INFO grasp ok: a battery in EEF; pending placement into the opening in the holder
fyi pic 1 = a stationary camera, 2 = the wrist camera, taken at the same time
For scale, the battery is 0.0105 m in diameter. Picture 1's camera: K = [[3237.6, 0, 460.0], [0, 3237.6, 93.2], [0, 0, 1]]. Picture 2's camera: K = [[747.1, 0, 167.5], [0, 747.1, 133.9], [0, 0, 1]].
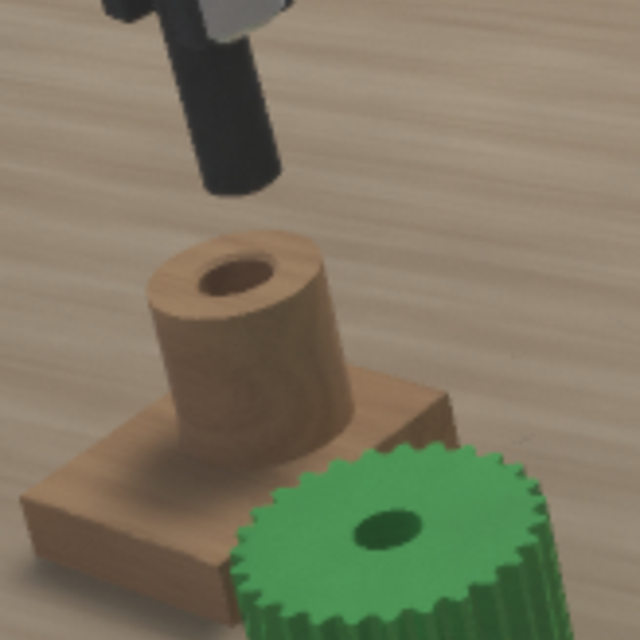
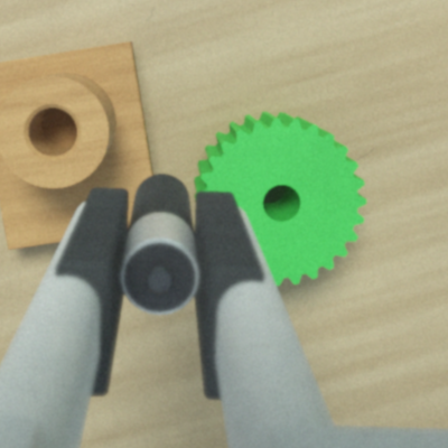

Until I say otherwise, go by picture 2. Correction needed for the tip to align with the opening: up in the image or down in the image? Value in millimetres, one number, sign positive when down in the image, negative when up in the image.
-10.1
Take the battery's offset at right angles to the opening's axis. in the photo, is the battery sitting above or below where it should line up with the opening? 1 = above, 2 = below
2
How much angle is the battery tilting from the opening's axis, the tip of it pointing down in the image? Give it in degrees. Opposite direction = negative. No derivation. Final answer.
-2
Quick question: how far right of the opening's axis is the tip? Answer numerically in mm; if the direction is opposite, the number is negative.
24.7
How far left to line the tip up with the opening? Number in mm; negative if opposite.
24.7
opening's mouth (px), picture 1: (234, 273)
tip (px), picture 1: (243, 179)
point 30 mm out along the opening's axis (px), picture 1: (189, 82)
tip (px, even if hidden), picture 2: (162, 200)
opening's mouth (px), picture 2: (52, 132)
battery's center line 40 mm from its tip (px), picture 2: (160, 268)
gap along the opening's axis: 26.3 mm
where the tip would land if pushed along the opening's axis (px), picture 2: (162, 177)
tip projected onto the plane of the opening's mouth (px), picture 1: (283, 353)
